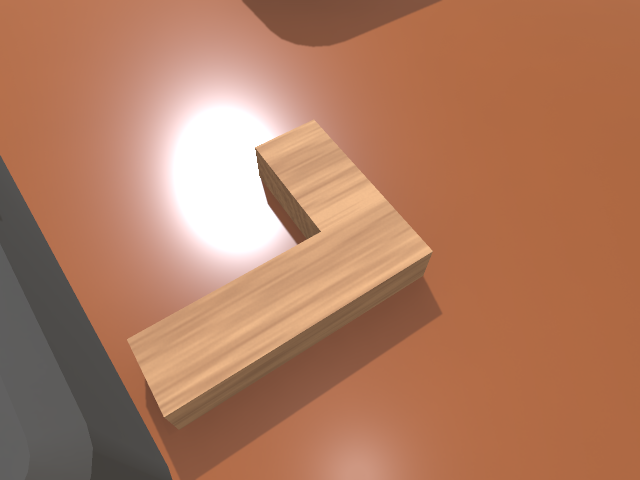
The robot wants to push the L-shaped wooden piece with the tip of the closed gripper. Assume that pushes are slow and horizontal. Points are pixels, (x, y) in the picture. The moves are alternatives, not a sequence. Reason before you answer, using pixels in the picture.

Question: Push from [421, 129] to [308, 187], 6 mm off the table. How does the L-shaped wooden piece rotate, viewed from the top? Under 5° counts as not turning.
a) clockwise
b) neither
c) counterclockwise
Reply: Center of mass: [299, 262]
Looking along the push, its line passes 28 mm right of the center of mass.
Pushing on the right turns it counterclockwise.
Answer: c

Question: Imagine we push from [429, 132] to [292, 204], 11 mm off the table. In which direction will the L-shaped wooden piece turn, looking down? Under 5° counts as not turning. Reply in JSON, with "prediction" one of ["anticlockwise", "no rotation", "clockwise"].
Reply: Center of mass: [299, 262]
Looking along the push, its line passes 22 mm right of the center of mass.
Pushing on the right turns it counterclockwise.
Answer: {"prediction": "anticlockwise"}

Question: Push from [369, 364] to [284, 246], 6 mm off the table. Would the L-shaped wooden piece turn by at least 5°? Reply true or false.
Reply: Center of mass: [299, 262]
The line of the push goes through the center of mass.
That leaves almost no lever to turn it.
Answer: false
